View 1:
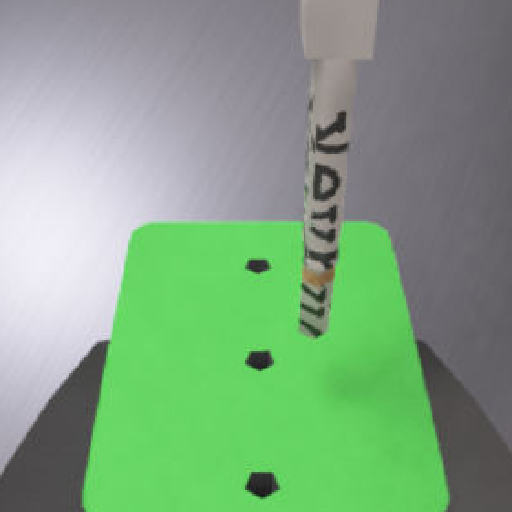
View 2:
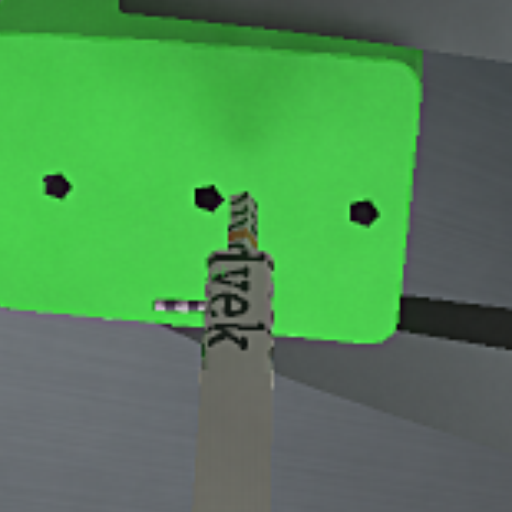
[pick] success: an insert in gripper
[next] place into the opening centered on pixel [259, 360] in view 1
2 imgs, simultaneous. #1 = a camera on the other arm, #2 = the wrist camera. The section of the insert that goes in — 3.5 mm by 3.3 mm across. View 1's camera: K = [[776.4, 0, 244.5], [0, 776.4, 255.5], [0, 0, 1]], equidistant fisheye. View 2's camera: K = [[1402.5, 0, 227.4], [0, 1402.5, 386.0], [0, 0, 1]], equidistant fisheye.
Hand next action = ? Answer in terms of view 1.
Swing the insert's back end 7° away from the camera, pivoting on its tip. Shift the insert 6 mm left and 5 mm away from the camera. Then push it straight in.
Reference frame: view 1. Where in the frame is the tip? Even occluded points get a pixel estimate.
[312, 328]
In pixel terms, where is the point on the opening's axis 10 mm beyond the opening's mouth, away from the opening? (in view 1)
[260, 301]
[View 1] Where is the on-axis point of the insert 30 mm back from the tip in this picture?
[330, 106]
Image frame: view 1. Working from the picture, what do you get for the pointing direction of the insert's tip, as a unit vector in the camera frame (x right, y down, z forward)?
[0.01, 0.72, 0.70]
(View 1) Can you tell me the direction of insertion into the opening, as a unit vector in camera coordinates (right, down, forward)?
[0.00, 0.79, 0.61]
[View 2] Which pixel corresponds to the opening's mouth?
[208, 198]
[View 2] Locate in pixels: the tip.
[242, 203]
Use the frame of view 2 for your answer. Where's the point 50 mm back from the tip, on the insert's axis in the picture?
[232, 486]
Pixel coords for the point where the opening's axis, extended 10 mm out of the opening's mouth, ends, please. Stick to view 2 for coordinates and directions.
[195, 238]
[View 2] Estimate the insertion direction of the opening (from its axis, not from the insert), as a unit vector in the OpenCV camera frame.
[0.14, -0.59, 0.79]
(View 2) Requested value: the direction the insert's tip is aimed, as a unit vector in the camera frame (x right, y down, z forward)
[0.03, -0.60, 0.80]
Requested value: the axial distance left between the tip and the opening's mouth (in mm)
11 mm
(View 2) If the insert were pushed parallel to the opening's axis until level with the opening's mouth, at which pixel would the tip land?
[254, 161]
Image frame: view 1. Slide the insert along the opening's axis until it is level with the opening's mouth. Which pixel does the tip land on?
[307, 392]
